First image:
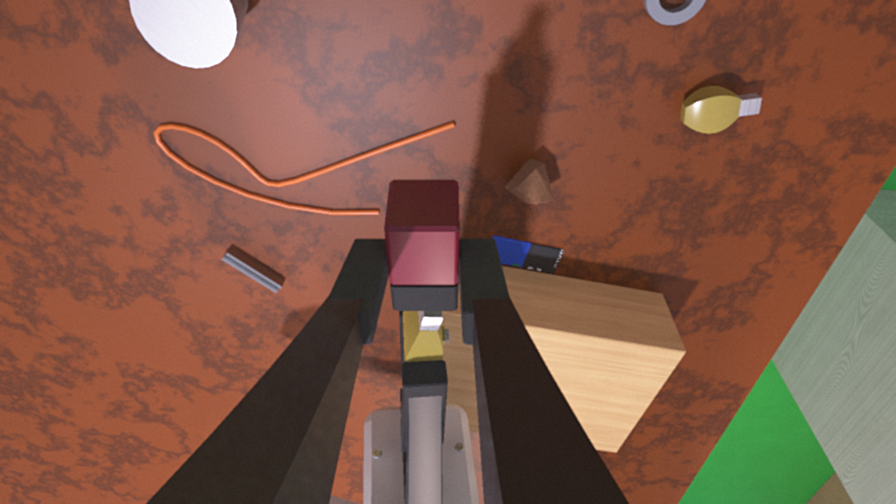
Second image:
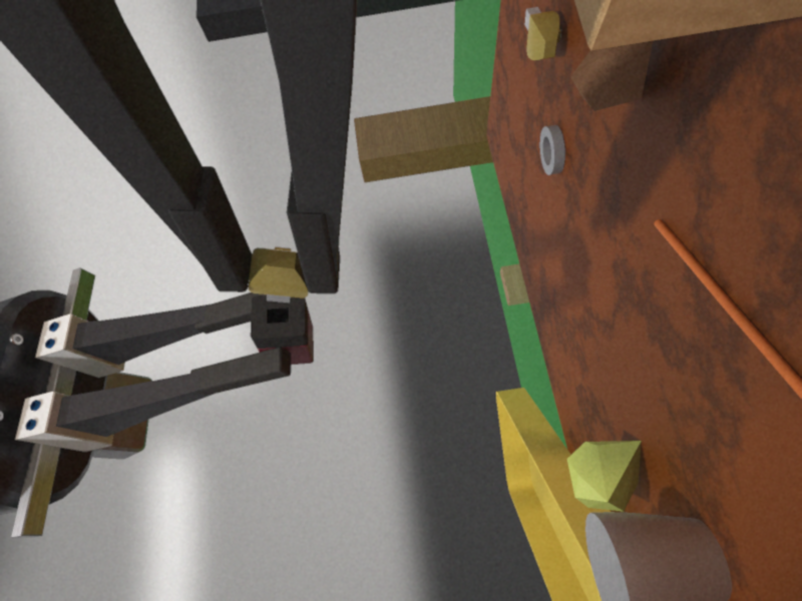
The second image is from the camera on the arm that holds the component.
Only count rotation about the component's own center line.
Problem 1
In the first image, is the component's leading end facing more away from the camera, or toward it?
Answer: toward
